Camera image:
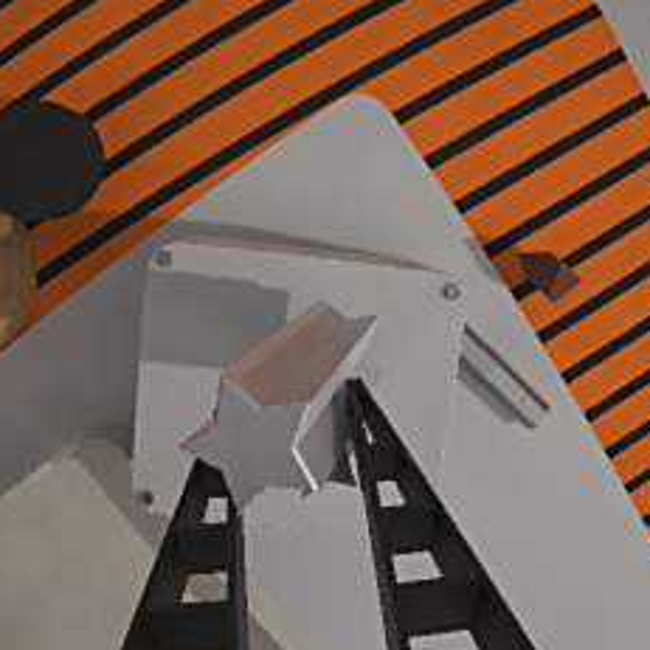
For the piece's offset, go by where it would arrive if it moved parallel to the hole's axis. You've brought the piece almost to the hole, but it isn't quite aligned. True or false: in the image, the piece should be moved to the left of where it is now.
True
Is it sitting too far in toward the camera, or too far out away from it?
Too far in toward the camera
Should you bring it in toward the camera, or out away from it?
Out away from it
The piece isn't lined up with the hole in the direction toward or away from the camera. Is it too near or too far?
Too near
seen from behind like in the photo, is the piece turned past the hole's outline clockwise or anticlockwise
anticlockwise
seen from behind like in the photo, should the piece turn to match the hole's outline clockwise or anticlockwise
clockwise
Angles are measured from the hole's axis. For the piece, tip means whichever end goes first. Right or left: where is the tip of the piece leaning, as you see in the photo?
right
